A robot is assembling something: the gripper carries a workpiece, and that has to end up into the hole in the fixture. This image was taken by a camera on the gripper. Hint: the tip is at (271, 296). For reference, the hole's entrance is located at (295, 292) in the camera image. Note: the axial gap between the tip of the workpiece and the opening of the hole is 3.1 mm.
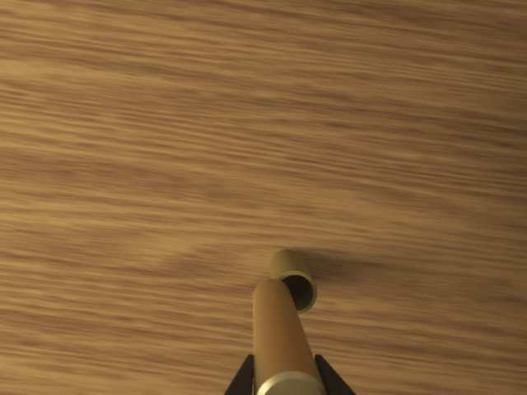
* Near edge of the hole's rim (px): (291, 275)
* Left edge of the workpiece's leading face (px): (255, 299)
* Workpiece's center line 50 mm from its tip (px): (281, 350)
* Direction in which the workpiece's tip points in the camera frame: [-0.04, -0.03, 1.00]
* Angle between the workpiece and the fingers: 3°
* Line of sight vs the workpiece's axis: 22°
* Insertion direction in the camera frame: [0.00, -0.04, 1.00]
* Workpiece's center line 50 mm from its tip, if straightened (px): (275, 351)
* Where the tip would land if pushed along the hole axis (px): (271, 294)
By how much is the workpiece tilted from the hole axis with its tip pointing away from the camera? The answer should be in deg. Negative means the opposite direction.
0
